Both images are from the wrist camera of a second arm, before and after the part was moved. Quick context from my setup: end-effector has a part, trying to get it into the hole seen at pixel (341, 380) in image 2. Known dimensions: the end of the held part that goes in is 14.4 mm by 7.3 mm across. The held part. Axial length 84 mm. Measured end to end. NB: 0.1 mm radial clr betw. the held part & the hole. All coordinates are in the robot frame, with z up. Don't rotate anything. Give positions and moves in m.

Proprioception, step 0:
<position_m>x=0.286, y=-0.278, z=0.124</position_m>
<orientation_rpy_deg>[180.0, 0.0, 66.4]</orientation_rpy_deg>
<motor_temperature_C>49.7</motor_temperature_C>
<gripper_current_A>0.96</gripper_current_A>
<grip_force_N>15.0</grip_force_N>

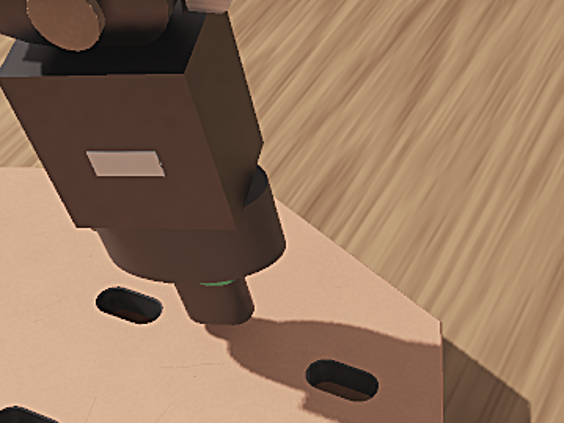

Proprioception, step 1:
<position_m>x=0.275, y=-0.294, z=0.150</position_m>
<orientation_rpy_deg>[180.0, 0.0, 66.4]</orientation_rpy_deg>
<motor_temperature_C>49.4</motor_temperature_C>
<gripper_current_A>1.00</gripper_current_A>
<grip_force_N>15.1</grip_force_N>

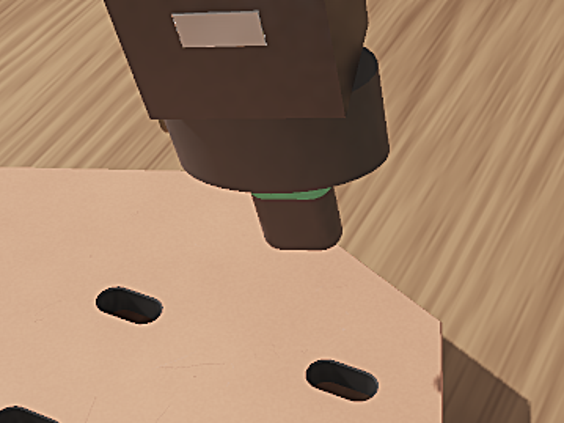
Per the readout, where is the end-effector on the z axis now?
0.150

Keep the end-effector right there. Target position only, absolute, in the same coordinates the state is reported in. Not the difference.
x=0.275, y=-0.294, z=0.150

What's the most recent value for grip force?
15.1 N
